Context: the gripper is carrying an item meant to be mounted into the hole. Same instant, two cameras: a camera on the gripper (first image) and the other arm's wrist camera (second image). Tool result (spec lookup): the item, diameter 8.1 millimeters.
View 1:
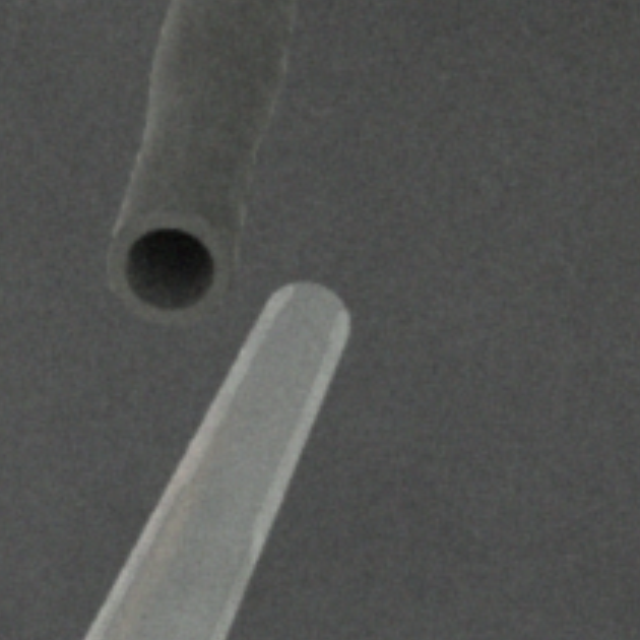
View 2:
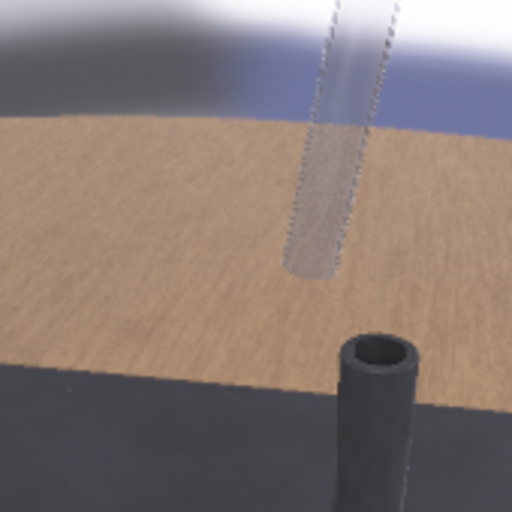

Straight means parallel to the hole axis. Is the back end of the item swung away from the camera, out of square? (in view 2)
No

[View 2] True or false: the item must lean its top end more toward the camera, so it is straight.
False

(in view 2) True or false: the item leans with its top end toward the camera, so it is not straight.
True

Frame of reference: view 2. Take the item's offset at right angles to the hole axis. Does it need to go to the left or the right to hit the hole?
right

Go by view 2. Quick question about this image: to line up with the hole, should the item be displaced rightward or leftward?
It should be displaced rightward.

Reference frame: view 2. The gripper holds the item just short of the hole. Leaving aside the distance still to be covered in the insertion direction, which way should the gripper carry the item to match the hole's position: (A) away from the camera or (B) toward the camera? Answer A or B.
A

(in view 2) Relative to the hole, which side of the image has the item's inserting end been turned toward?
Left

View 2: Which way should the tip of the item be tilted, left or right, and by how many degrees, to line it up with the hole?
Right, 9 degrees

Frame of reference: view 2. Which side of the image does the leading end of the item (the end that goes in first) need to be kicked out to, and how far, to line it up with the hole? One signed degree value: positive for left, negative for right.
-9°
